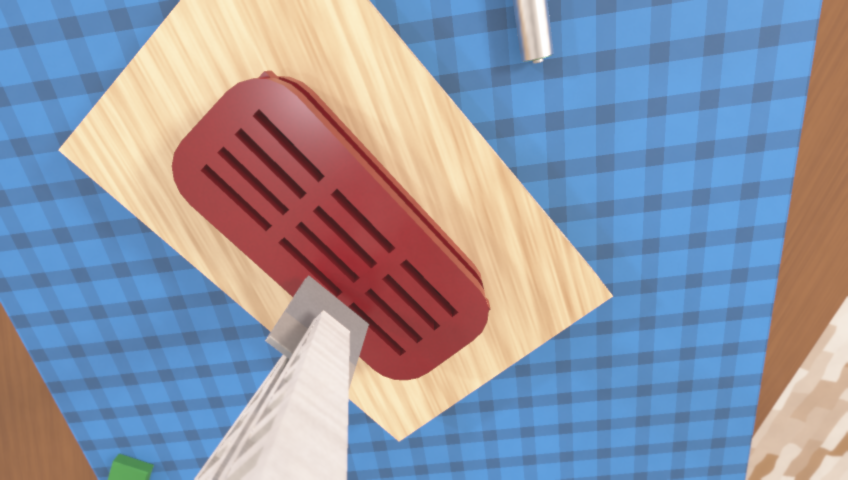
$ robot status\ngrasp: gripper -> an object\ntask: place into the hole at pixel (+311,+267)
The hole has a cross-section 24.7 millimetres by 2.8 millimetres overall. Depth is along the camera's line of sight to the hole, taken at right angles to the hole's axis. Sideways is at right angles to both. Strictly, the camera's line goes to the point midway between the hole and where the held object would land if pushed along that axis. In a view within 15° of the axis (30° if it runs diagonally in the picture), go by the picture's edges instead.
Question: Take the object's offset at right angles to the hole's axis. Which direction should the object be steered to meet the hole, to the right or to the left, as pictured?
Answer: It should be steered to the left.
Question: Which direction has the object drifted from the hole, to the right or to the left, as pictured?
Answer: It has drifted to the right.
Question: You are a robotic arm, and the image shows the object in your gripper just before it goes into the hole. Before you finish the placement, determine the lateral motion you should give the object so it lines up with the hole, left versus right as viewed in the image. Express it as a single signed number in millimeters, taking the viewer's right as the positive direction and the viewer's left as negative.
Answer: -11.7 mm
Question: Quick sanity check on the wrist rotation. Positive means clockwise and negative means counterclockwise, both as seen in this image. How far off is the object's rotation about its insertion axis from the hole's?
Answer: -4.8°
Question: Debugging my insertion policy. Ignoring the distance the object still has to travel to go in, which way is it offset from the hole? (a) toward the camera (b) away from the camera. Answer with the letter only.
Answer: b
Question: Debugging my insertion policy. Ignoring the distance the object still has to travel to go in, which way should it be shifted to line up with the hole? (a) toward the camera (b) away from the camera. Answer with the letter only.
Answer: a
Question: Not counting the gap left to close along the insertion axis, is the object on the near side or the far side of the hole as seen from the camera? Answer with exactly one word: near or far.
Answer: far
